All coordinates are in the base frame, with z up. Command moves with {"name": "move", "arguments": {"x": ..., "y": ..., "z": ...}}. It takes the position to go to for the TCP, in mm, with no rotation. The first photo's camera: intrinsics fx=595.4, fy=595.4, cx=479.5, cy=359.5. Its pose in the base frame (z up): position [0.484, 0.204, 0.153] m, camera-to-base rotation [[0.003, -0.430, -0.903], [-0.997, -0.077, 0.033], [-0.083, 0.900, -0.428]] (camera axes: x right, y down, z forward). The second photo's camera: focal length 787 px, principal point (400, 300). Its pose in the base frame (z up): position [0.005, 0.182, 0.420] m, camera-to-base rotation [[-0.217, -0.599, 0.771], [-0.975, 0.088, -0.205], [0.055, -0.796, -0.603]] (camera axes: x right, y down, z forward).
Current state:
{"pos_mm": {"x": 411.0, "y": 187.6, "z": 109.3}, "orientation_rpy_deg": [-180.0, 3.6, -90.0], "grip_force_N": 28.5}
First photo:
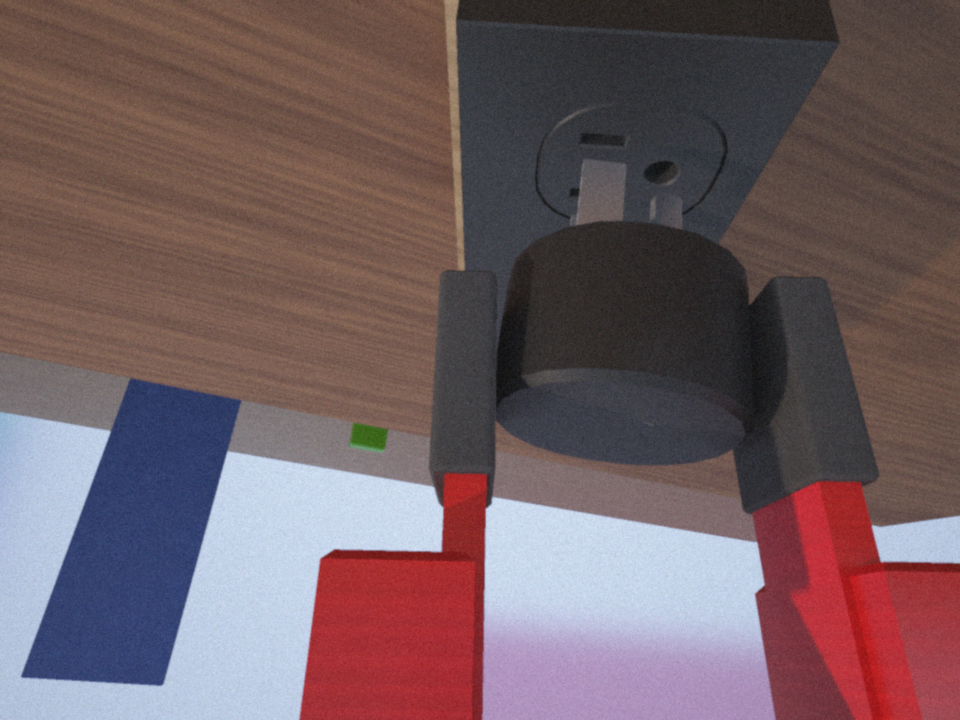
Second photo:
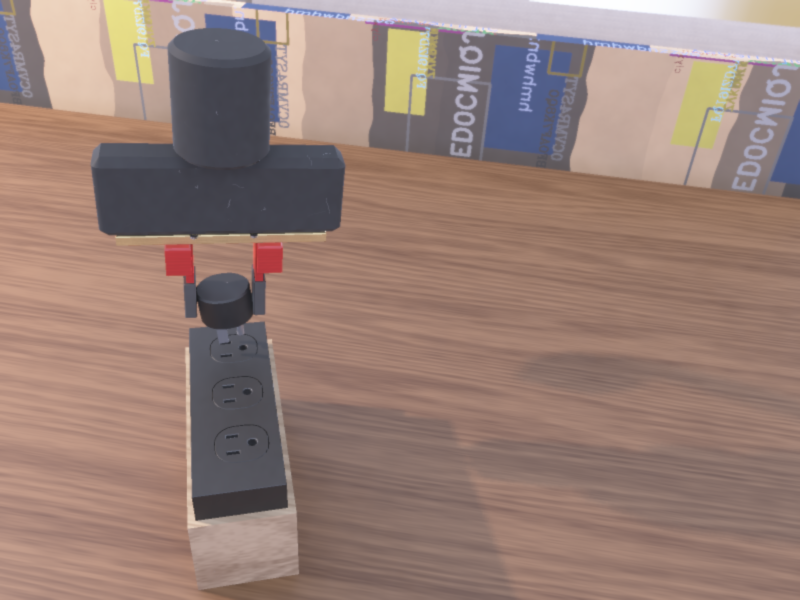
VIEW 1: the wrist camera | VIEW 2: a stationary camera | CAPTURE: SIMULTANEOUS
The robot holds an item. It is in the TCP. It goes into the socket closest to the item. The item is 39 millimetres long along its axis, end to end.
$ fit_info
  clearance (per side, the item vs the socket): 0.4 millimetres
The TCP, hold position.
{"name": "move", "arguments": {"x": 411.0, "y": 187.6, "z": 109.3}}
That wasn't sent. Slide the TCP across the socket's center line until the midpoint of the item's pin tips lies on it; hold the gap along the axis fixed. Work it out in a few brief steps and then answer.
Now at {"x": 411.0, "y": 187.6, "z": 109.3}
Move by {"x": -3.5, "y": -0.6, "z": 0.0}
x: 411.0 - 3.5 = 407.5
y: 187.6 - 0.6 = 187.0
z: 109.3 + 0.0 = 109.3
Answer: {"name": "move", "arguments": {"x": 407.5, "y": 187.0, "z": 109.3}}
